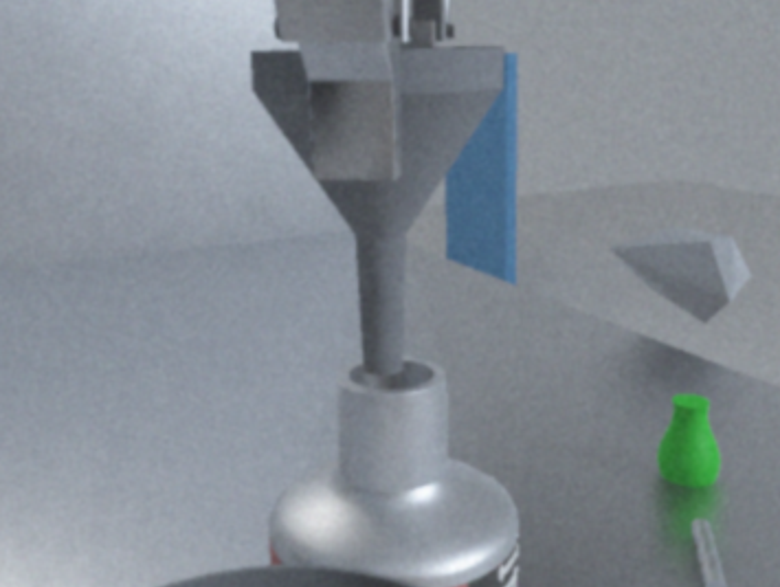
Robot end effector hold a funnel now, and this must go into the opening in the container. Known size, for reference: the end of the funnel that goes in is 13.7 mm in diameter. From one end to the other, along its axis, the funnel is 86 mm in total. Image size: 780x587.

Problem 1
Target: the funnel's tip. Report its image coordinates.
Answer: (383, 368)
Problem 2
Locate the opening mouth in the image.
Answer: (391, 373)
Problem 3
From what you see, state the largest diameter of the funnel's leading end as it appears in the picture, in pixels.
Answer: 40 px
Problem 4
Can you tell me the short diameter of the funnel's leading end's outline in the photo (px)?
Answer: 14 px
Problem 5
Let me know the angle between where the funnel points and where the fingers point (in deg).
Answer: 0 degrees
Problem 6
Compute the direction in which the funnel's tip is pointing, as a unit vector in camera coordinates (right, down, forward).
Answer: [0.02, 0.98, 0.18]
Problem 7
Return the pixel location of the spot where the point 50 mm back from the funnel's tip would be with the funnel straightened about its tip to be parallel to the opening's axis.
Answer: (379, 188)
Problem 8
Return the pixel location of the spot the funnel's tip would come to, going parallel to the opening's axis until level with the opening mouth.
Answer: (383, 375)
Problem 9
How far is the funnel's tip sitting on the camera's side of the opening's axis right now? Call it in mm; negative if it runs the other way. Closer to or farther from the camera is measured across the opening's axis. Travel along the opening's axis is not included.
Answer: +1.1
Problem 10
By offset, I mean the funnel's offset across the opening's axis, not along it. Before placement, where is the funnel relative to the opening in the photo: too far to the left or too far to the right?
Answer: It's too far to the left.
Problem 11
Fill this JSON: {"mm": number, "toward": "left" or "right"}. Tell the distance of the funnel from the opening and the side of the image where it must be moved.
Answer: {"mm": 2.2, "toward": "right"}
